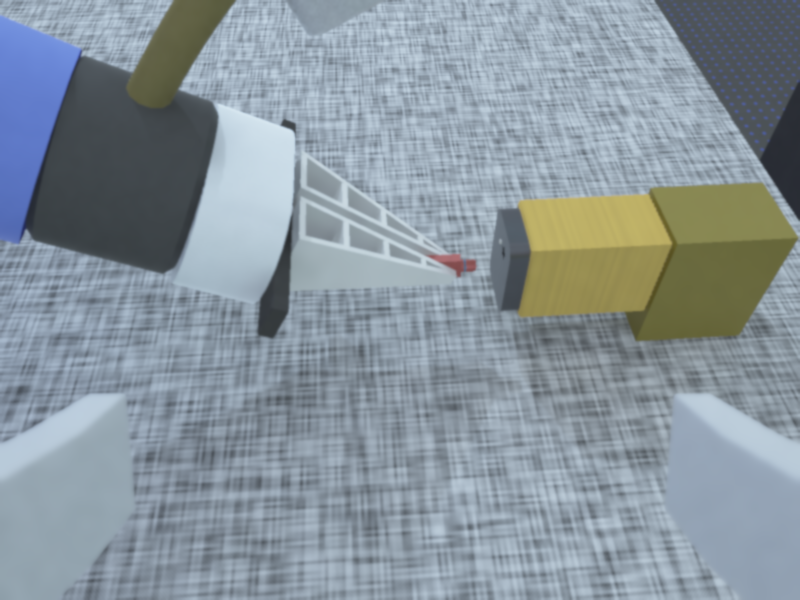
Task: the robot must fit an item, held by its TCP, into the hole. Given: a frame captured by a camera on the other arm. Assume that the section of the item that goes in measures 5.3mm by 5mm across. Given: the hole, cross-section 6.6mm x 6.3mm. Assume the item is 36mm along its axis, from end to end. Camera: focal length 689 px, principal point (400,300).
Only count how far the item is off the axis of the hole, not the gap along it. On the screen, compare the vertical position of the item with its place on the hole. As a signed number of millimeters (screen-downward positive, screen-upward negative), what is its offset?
+4.6 mm

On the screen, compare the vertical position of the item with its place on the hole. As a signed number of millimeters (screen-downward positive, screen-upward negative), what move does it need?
-4.6 mm

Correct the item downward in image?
No

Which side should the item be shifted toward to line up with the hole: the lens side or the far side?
the lens side

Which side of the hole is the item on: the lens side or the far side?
the far side
